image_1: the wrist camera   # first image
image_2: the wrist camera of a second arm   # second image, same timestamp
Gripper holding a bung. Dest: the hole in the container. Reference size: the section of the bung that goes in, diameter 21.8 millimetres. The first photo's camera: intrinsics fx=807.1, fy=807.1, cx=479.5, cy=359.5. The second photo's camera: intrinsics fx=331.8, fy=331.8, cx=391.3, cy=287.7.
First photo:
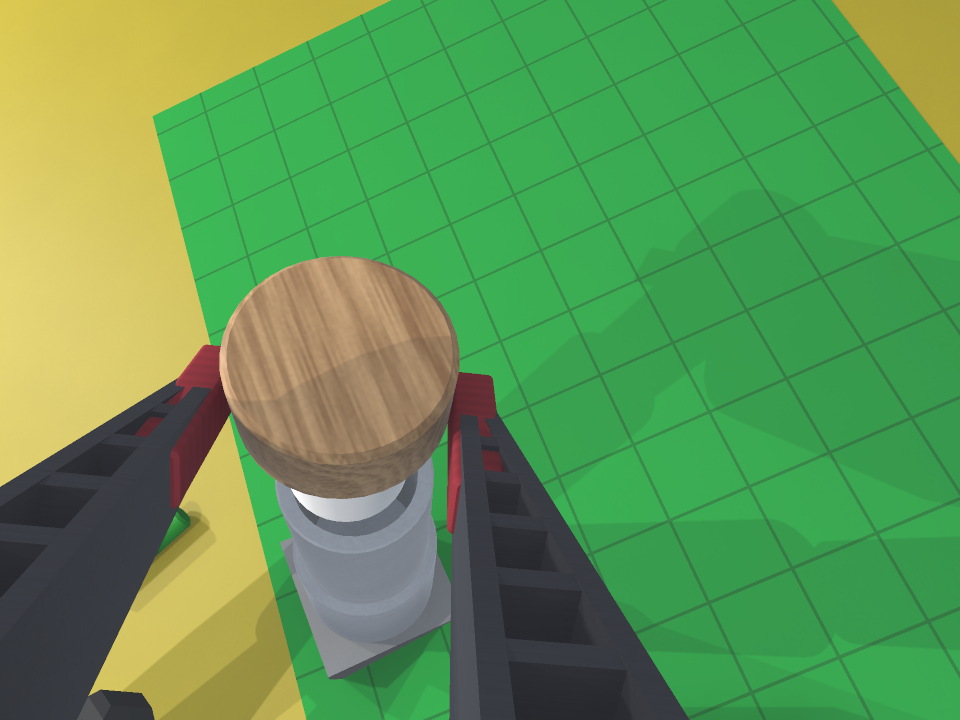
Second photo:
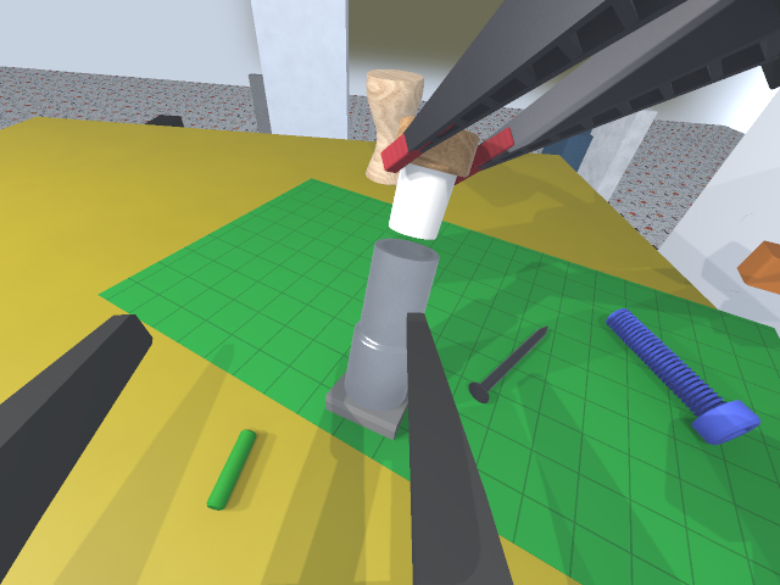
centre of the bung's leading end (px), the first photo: (347, 463)
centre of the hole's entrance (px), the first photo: (355, 474)
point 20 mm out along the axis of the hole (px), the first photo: (348, 430)
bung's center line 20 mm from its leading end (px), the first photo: (345, 415)
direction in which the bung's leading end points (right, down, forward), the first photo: [-0.12, 0.47, 0.87]
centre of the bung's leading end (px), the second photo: (412, 231)
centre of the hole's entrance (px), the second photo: (407, 249)
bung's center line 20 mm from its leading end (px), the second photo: (425, 182)
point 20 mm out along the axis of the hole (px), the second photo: (418, 202)
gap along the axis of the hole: 8 mm
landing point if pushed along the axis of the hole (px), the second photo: (408, 250)
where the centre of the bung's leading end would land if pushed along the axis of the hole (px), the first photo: (350, 480)
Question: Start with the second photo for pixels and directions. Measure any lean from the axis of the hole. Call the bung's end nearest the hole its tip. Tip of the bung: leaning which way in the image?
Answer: Left
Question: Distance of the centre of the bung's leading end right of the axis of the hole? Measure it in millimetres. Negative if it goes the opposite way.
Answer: 0
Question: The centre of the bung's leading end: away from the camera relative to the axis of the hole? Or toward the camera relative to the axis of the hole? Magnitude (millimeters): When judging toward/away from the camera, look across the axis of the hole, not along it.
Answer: toward, 1 mm
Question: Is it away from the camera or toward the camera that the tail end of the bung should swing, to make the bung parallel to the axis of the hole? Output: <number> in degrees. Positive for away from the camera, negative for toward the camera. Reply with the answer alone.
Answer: -1.6
